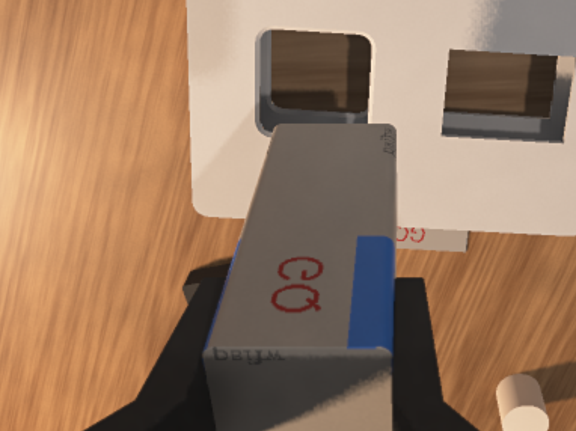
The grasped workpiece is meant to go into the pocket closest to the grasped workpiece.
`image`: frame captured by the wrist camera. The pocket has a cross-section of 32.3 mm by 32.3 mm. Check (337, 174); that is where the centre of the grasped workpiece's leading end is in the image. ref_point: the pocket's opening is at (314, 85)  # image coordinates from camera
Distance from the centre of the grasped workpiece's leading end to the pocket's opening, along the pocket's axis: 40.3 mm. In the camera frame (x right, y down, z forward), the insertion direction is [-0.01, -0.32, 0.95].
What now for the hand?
Tilt the grasped workpiece's tail end 9° towards the camera, pivoting on its leading end. Twist it 4° clockwise, as seen from its tail end. Shift the grasped workpiece 11 mm left and 6 mm towards the camera. Then push it straight in.
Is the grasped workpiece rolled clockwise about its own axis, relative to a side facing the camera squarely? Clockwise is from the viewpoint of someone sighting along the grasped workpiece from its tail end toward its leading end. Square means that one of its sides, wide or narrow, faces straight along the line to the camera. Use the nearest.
No
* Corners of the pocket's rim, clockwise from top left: (259, 28), (372, 36), (366, 139), (258, 133)
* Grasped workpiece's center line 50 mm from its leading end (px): (313, 334)
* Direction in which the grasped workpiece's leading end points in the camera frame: [0.00, -0.46, 0.89]
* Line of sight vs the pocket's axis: 20°
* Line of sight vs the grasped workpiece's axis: 35°
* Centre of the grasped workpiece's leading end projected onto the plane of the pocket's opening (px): (347, 113)
